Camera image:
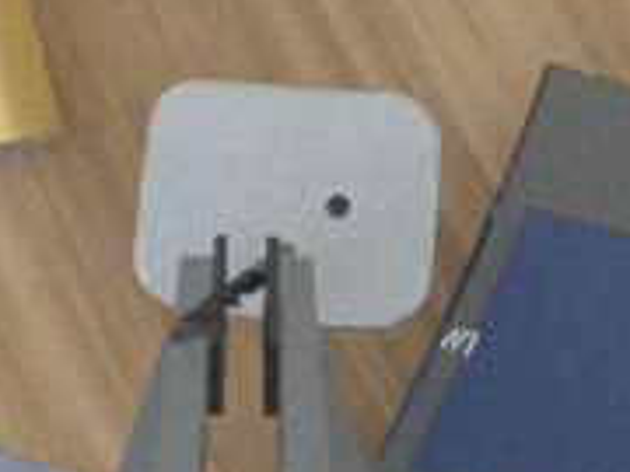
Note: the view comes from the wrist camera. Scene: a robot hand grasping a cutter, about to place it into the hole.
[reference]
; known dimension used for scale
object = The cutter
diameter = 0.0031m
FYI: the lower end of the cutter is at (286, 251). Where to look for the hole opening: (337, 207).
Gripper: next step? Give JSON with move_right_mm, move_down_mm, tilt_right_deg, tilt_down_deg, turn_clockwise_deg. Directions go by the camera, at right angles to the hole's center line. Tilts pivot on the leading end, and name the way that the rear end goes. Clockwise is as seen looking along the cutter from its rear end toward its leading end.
{"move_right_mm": 7.0, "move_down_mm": -6.3, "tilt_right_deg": 4, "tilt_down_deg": 0, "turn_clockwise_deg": 0}

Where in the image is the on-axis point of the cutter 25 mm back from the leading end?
(251, 280)

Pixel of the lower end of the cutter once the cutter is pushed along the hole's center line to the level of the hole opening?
(288, 247)

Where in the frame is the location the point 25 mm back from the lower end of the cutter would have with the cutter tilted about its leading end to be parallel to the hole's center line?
(266, 281)

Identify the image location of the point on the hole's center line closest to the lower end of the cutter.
(336, 209)
